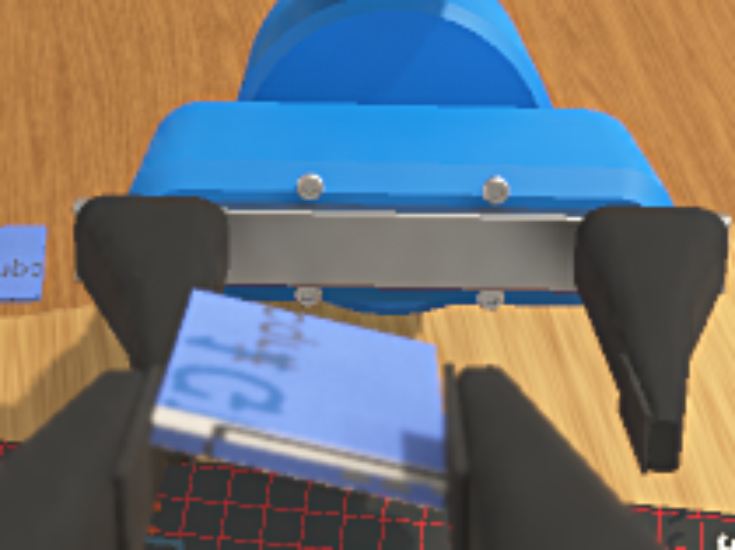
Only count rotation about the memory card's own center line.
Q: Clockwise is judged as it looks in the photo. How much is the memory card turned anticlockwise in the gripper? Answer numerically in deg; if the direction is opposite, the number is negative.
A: -14.3
